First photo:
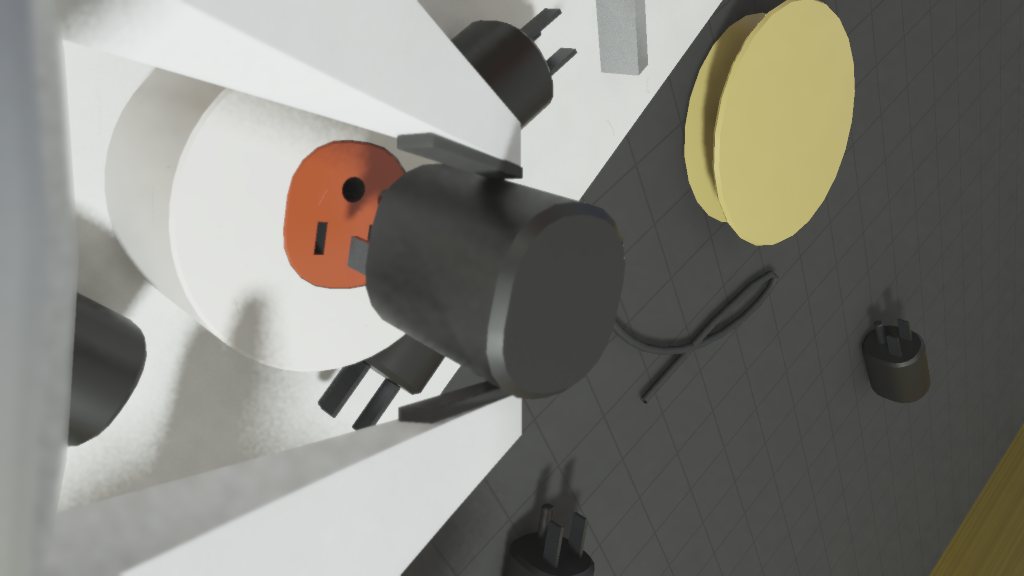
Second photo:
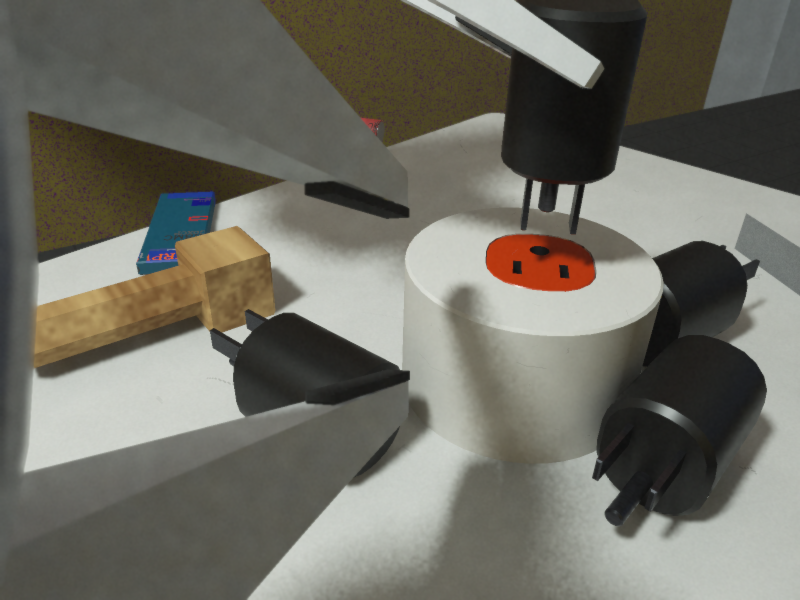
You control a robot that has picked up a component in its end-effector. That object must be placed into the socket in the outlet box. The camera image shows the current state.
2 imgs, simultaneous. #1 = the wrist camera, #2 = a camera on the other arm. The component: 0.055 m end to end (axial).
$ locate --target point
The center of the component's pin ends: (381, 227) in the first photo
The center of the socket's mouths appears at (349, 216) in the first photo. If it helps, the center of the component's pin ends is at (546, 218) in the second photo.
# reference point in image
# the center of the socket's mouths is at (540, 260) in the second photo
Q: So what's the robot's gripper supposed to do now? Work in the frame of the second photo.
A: It's lined up and straight, so push it straight in.
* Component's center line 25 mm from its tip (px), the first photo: (453, 258)
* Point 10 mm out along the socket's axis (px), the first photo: (374, 225)
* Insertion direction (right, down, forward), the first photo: [-0.65, -0.26, 0.72]
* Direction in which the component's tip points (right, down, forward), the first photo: [-0.65, -0.28, 0.71]
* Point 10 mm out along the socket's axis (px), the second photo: (545, 228)
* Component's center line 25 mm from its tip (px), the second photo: (561, 128)
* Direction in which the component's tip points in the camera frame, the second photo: [-0.02, 0.83, 0.56]
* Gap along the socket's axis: 13 mm
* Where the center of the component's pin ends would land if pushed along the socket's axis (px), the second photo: (540, 260)
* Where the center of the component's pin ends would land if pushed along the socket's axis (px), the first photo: (350, 215)
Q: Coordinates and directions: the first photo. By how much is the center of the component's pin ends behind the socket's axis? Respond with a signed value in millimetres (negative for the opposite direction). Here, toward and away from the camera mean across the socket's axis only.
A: 0
